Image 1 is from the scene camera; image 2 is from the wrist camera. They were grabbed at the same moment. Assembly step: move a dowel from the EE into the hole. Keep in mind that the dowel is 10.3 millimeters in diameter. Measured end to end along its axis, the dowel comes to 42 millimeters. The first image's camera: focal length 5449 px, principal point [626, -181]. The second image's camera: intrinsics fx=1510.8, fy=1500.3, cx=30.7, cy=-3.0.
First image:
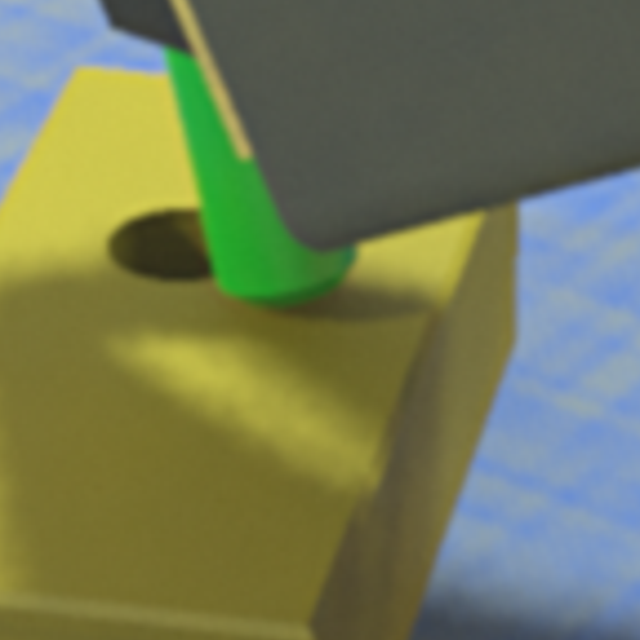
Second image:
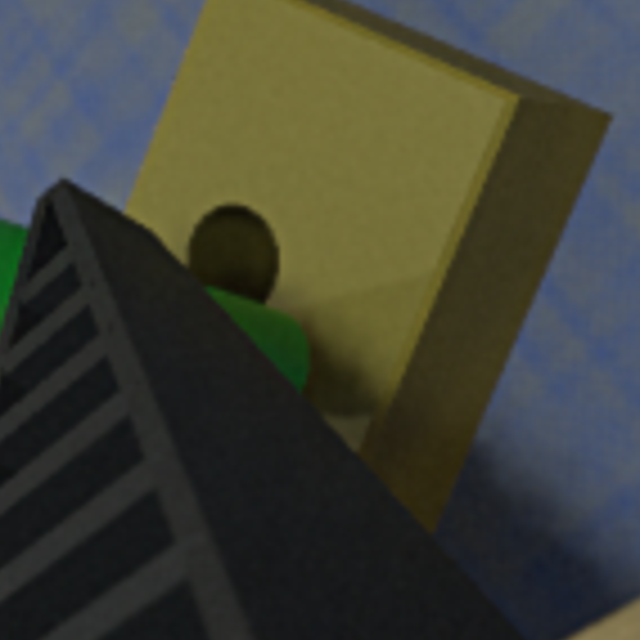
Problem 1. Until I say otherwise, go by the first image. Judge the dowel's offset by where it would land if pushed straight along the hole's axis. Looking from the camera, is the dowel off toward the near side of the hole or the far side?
Near side

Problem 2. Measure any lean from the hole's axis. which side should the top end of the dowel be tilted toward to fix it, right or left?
right

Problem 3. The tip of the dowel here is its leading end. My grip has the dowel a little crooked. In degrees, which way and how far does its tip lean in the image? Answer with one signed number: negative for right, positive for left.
-12°

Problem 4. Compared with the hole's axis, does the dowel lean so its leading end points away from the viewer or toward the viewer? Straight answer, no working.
Toward

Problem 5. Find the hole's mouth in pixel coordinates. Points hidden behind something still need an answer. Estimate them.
[182, 244]

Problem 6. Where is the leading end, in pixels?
[293, 287]

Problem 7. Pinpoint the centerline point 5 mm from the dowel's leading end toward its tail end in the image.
[278, 222]

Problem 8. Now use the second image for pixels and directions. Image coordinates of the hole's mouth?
[232, 260]

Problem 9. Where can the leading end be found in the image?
[277, 368]

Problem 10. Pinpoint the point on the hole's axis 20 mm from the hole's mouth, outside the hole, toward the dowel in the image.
[98, 258]

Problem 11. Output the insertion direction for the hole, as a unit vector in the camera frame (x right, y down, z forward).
[0.68, 0.14, 0.72]

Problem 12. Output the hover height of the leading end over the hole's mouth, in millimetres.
1.2

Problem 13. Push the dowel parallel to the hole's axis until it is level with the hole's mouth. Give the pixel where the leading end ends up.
[284, 367]

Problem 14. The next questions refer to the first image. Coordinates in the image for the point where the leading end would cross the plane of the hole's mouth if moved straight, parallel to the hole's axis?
[293, 301]
